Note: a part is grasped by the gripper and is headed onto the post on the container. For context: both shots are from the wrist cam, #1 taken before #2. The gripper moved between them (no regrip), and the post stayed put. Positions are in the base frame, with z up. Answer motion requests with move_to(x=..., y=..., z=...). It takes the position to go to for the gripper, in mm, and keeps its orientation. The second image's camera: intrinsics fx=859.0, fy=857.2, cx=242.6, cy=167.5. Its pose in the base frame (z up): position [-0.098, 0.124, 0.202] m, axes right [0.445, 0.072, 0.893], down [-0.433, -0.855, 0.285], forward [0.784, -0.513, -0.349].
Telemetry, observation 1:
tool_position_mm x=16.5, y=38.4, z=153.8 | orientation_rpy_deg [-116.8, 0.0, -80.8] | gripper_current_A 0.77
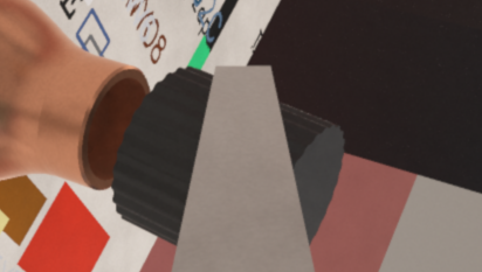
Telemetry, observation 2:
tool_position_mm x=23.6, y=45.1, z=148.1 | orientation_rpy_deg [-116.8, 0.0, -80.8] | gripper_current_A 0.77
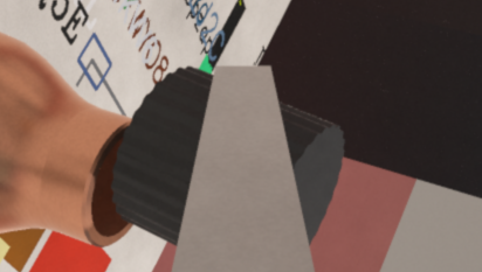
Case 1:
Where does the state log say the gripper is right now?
x=23.6, y=45.1, z=148.1
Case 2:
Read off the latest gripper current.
0.77 A
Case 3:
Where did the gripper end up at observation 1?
x=16.5, y=38.4, z=153.8
